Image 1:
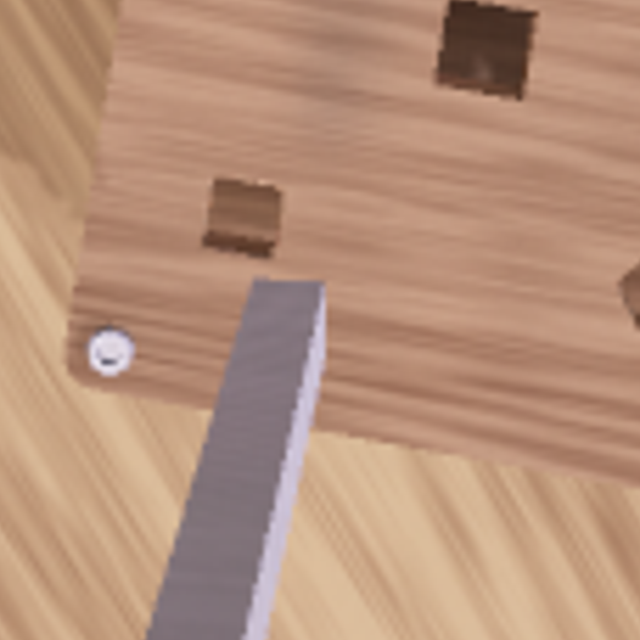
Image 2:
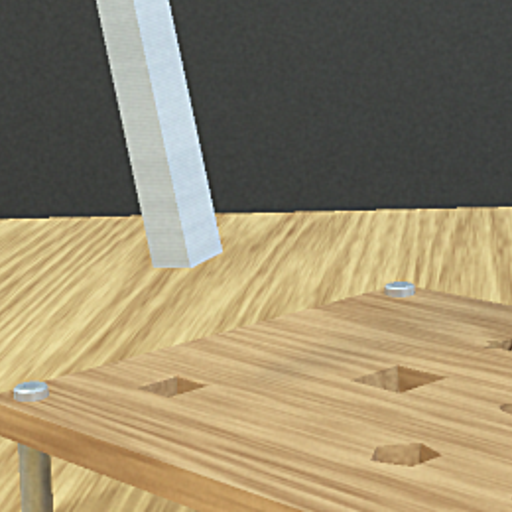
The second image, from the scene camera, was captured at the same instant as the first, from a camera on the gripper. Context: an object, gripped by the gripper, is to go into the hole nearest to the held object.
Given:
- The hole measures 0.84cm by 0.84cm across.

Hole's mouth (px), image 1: (242,217)
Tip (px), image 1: (289,314)
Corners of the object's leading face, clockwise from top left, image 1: (253,278), (325,282), (326,349), (254,345)
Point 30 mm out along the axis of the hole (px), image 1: (219,335)
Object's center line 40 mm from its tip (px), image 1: (221,583)
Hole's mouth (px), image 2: (172,385)
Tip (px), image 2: (188,259)
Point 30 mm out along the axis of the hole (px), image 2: (161,191)
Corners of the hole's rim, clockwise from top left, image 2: (134,386), (176,374), (210,384), (168,396)
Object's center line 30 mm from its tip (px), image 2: (146,68)
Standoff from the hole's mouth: 20.4 mm
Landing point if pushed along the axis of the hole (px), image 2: (196,395)
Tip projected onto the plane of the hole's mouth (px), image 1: (298,235)
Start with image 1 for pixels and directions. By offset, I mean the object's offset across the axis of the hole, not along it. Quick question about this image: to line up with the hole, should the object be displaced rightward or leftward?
It should be displaced leftward.
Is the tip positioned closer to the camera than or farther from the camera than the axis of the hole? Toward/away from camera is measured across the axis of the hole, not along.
Farther
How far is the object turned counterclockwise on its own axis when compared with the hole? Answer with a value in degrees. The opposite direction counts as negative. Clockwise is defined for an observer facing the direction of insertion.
+9.9
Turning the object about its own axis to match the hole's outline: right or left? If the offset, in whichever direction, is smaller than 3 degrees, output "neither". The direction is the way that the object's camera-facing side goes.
Right
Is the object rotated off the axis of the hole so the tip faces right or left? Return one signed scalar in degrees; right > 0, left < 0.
+4.1
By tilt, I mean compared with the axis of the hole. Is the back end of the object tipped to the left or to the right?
left
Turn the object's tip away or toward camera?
away
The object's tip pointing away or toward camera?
toward
